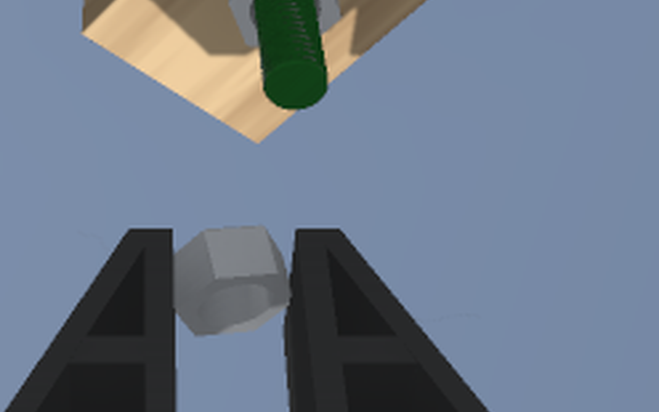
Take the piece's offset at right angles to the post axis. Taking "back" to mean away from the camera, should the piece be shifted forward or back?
forward
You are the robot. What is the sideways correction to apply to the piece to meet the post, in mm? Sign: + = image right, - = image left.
+8.1 mm
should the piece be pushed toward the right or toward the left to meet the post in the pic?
toward the right
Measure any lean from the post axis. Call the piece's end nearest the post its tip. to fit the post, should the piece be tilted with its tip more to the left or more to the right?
right
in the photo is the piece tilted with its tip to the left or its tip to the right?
left
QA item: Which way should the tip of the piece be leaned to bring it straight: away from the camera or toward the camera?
The tip should be leaned 12° away from the camera.
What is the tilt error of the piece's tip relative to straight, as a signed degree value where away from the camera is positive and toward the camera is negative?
-12°
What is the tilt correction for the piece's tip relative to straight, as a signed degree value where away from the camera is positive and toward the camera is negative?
+12°
